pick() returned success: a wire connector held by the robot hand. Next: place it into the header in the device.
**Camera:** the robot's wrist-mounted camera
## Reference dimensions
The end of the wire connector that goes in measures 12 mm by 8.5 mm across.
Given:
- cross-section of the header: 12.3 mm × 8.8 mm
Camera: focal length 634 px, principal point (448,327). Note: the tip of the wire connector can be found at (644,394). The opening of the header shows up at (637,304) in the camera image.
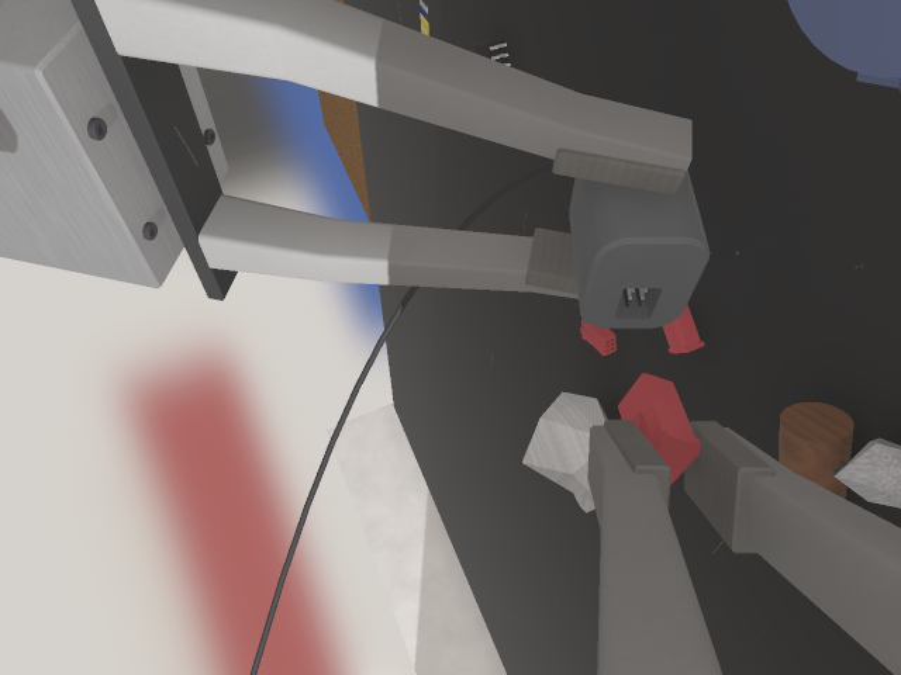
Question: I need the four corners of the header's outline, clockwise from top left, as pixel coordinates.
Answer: (623,288), (662,288), (650,318), (613,318)
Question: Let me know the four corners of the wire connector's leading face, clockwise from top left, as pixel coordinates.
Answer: (642,371), (674,381), (646,416), (616,406)
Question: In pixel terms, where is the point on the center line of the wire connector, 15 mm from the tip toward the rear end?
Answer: (660,440)
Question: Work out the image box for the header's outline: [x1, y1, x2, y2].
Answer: [613, 288, 662, 318]
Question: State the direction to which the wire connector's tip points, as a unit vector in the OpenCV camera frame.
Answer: [0.02, -0.59, 0.81]
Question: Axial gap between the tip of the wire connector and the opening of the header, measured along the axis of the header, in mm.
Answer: 16.8 mm
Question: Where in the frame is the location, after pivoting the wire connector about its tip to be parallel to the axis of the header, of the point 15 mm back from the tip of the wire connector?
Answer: (654,453)
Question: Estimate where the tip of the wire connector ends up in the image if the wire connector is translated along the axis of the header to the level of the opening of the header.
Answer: (634,335)
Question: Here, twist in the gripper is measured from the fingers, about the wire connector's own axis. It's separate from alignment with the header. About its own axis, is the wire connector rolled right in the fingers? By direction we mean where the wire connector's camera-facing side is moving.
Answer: yes
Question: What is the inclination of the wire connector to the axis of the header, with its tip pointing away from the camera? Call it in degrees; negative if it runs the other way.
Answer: 18.8
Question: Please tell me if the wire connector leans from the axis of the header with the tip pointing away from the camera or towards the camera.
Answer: away
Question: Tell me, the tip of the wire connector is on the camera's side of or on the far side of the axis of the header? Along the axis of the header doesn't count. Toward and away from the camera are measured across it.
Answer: far side
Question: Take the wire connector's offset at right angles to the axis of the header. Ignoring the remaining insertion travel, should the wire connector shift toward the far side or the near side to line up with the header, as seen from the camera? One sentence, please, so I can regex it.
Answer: It should shift toward the near side.
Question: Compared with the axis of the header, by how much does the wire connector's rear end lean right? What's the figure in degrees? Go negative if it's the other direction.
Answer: 6.8
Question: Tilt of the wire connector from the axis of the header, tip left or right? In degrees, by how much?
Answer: 6.8° left
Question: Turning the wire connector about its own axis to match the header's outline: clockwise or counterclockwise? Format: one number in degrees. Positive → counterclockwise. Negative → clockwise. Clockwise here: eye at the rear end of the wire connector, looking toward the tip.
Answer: 22.4
